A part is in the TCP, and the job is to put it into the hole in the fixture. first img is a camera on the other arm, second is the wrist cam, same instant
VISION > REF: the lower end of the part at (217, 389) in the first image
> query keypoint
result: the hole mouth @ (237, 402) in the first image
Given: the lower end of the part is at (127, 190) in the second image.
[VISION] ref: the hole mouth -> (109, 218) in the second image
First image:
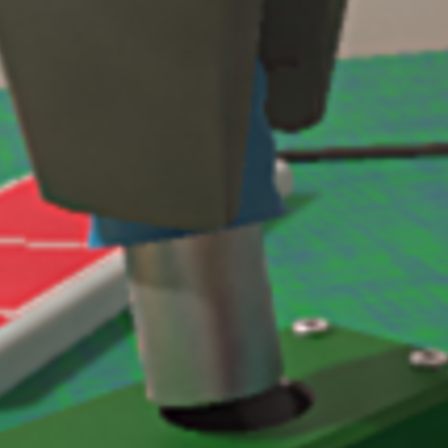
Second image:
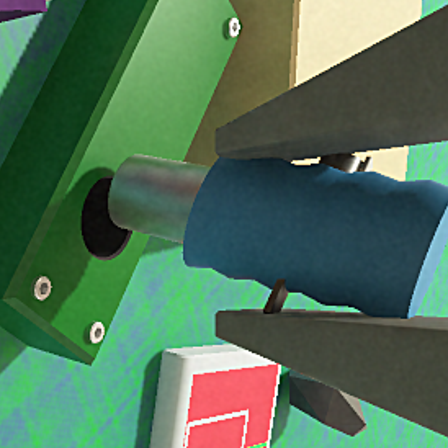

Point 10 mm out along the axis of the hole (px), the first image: (230, 312)
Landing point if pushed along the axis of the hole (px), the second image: (111, 190)
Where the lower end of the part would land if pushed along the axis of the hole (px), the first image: (220, 422)
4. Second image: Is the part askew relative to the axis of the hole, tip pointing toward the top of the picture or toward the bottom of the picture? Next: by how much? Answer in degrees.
Up, 8.5°
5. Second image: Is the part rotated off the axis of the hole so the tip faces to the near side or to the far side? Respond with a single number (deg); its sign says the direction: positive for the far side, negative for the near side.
-8.5
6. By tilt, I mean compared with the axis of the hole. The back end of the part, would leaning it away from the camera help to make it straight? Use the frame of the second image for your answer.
No
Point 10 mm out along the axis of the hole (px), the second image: (154, 222)
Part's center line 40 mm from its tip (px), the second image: (370, 243)
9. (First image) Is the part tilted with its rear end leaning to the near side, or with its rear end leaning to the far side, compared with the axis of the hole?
Far side
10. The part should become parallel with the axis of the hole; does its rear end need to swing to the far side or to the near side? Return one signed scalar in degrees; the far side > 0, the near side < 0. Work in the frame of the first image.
-11.0
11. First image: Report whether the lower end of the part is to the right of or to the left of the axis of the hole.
Left
